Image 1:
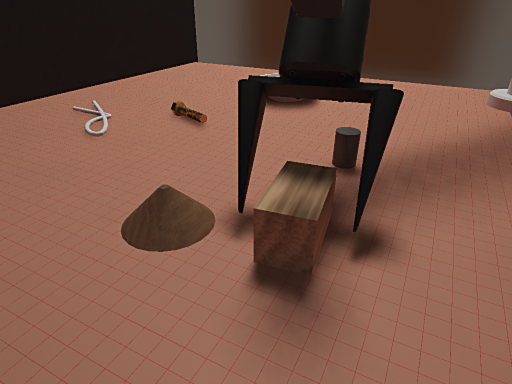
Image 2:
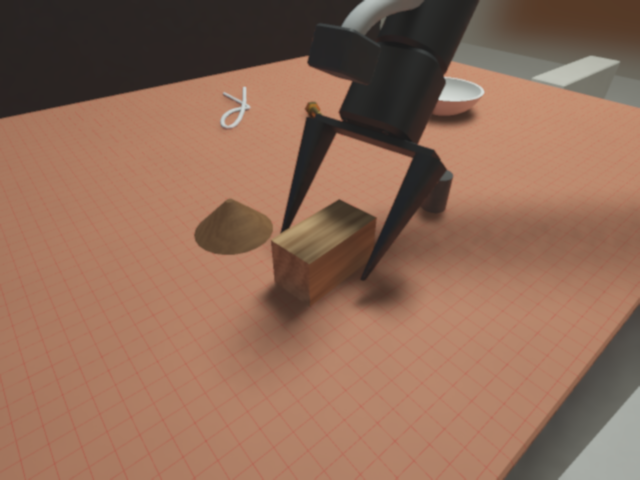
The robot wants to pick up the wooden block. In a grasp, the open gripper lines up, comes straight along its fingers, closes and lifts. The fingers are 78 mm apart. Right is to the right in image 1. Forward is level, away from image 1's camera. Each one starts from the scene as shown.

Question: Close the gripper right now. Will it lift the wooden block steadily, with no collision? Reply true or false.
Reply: true

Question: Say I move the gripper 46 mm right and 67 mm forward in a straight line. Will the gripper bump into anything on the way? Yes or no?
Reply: No

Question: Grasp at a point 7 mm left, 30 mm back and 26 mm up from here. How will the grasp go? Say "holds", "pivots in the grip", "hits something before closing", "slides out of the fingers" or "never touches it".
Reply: slides out of the fingers

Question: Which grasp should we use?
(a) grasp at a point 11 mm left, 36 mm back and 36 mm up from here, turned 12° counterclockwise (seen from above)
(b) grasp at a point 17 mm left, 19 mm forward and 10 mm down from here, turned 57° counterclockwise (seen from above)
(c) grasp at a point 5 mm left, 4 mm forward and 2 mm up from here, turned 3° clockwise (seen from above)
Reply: (c)

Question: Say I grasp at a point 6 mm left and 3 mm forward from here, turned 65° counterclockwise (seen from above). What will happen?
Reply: A finger hits the wooden block on the way in.

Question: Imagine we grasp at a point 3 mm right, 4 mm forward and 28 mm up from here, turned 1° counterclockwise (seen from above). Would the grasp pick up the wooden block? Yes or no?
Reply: No

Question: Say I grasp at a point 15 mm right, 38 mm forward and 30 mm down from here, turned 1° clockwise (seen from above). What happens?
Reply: A finger hits the table on the way in.

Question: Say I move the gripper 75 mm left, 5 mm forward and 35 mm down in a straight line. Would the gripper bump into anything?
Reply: Yes.

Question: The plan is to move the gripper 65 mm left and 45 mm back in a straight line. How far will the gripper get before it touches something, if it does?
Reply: About 31 mm

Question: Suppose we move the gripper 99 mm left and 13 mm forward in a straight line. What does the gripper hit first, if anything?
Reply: The wooden block
